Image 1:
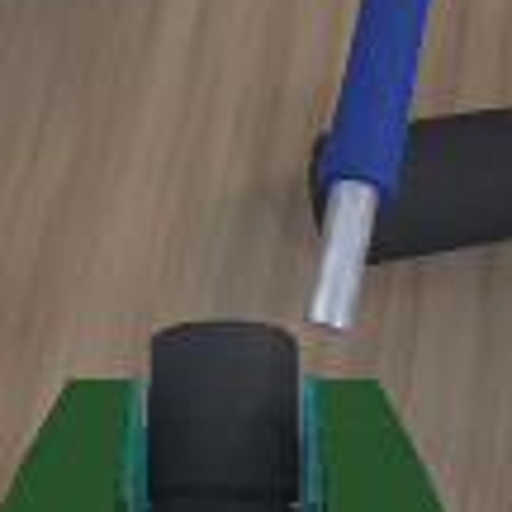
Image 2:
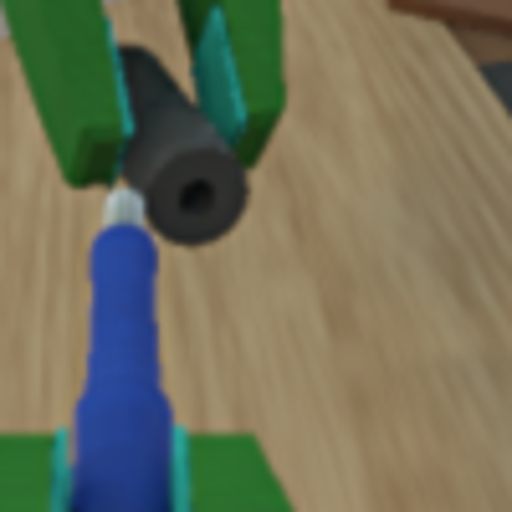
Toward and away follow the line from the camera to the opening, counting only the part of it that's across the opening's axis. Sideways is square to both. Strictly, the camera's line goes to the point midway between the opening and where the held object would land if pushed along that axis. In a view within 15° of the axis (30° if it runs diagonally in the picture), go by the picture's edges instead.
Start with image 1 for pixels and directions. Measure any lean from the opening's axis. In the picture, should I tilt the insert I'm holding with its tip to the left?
No
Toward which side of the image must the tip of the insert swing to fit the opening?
Right
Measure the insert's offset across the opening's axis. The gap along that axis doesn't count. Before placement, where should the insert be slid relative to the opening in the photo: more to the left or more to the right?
It should be slid more to the left.
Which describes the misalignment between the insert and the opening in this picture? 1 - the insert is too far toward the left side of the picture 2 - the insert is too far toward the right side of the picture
2
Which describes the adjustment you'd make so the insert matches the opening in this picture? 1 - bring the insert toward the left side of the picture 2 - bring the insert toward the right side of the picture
1
